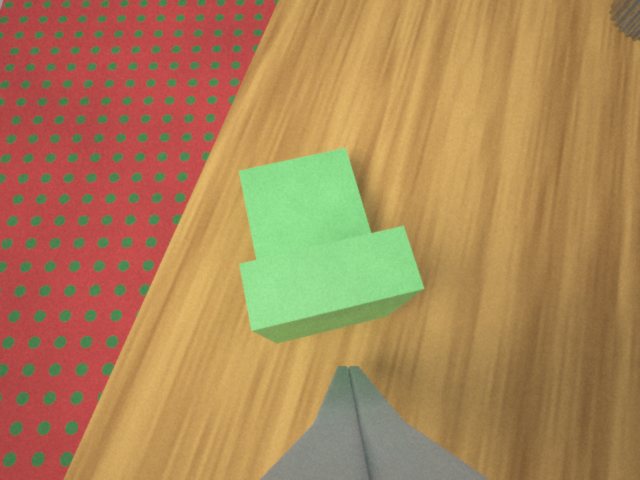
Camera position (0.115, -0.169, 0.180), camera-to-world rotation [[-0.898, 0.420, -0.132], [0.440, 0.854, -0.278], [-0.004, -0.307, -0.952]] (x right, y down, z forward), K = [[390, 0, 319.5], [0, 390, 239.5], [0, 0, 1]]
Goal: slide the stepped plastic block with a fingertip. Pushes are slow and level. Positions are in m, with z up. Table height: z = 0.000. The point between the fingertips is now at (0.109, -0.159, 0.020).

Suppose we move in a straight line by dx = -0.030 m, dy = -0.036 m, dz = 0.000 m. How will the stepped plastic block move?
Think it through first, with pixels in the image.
The push goes from (348, 380) to (370, 265).
In the image, it goes mostly up.
The center of mass is at (318, 260).
The push's line passes right of the center of mass.
Pushing up, right of the center of mass, turns it counterclockwise.
Answer: It slides, and turns counterclockwise by about 30° (seen from above).
